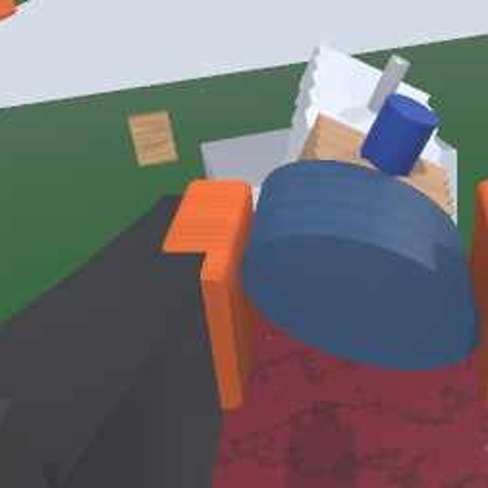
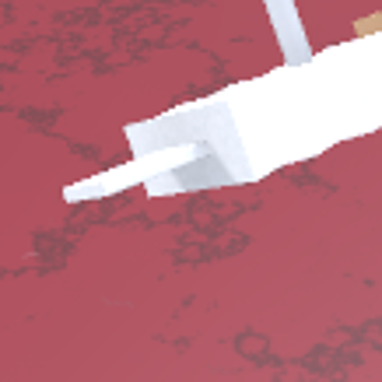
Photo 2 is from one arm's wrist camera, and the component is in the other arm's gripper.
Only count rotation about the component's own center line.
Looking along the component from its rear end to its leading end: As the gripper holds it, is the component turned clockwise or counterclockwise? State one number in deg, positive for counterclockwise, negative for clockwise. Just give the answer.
-25
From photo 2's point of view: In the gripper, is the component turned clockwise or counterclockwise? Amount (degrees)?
Counterclockwise, 25 deg
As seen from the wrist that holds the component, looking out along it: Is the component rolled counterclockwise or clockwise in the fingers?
Clockwise
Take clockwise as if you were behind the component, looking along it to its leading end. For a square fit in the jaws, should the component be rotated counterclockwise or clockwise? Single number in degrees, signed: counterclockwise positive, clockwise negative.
+25
